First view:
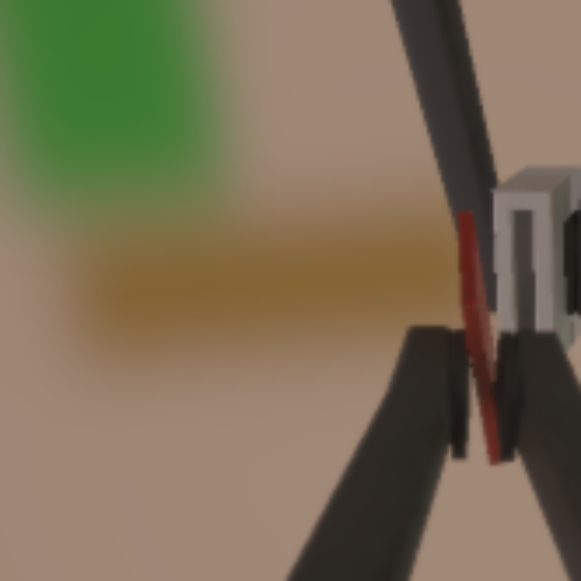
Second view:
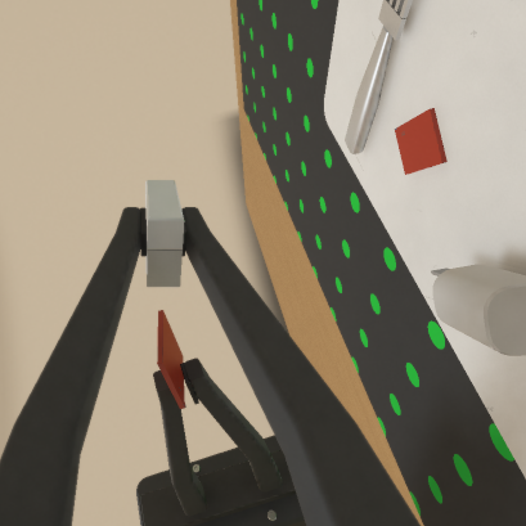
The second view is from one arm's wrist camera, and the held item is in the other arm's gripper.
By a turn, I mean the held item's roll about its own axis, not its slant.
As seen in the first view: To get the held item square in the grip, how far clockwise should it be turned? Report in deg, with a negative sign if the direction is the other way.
+12.5
